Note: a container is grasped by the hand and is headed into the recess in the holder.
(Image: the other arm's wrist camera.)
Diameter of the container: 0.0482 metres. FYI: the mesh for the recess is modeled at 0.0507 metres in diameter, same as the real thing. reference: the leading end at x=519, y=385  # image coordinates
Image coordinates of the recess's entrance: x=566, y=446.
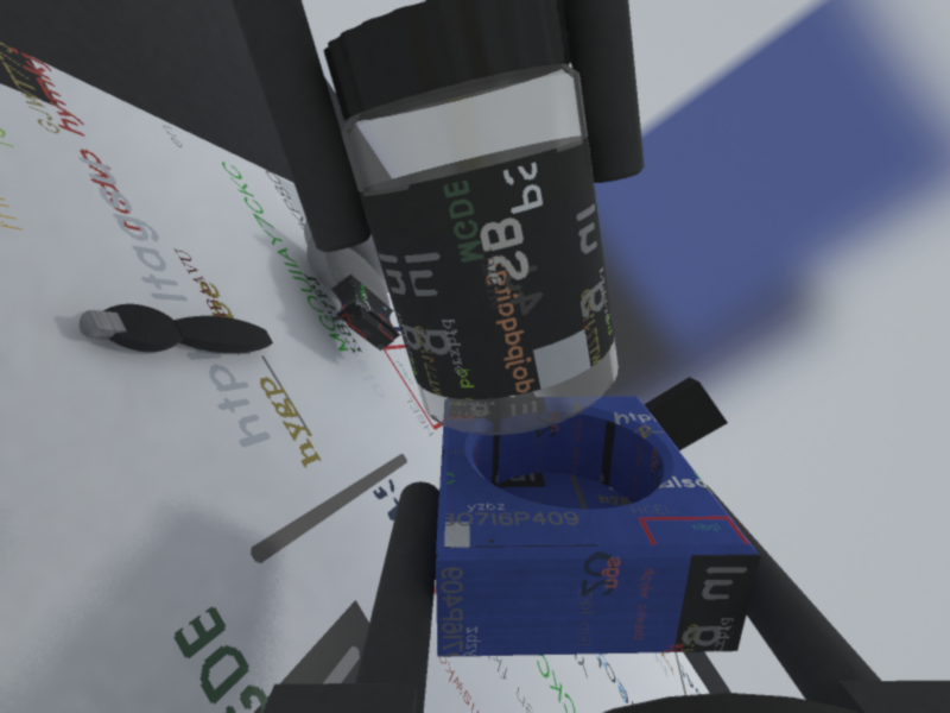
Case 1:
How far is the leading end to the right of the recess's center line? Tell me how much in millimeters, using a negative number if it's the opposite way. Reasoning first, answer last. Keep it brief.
Leading end at x=519, y=385, recess at x=566, y=446
Gap along the axis ≈ 19.8 mm
Pushed straight in, it lands at x=516, y=455
Its miss has a component of 49.6 px left
Scale that way ≈ 3.81 px/mm
Offset = 49.6 / 3.81 = 13.0 mm
So: -13.0
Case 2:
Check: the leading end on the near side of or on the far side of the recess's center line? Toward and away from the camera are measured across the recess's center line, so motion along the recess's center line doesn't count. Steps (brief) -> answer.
Leading end at x=519, y=385, recess at x=566, y=446
Gap along the axis ≈ 19.8 mm
Pushed straight in, it lands at x=516, y=455
Its miss has a component of 12.7 px to the near side
Scale that way ≈ 1.91 px/mm
Offset = 12.7 / 1.91 = 6.6 mm
So: Near side
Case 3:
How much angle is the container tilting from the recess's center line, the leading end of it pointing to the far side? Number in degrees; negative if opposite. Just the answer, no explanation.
5
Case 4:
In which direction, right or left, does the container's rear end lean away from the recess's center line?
Left
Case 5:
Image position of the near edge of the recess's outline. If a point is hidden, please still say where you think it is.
x=567, y=502
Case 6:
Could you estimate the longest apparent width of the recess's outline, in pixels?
194
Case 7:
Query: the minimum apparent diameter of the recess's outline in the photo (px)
95
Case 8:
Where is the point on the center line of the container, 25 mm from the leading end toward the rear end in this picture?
x=498, y=289
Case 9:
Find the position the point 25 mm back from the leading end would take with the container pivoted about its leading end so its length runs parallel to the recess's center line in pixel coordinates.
x=523, y=285
